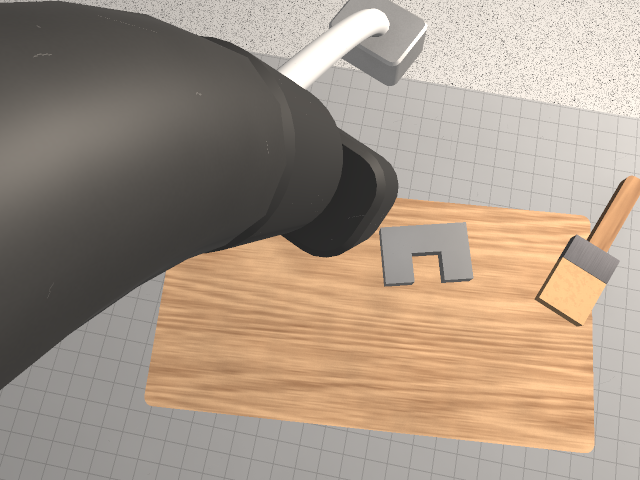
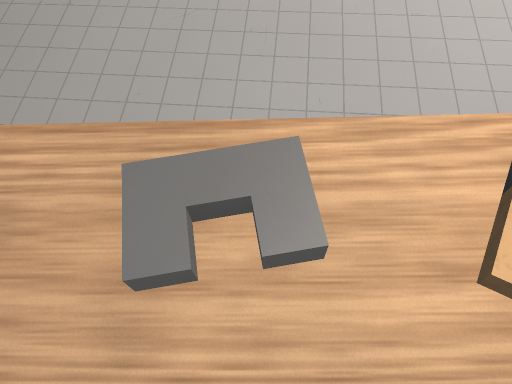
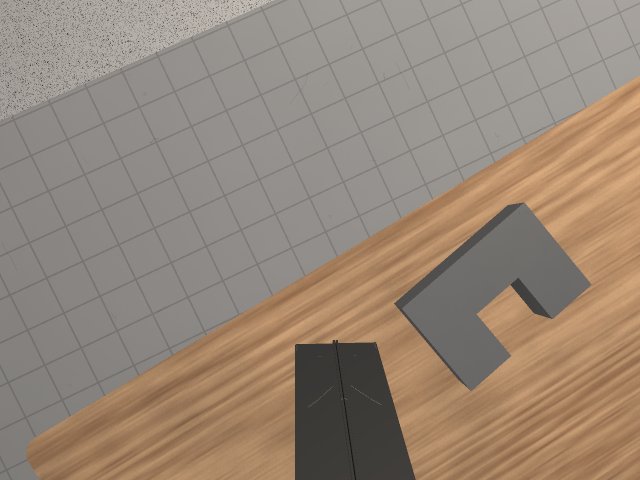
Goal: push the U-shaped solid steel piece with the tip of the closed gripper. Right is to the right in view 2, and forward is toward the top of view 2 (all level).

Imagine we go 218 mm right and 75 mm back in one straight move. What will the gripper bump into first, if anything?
Nothing
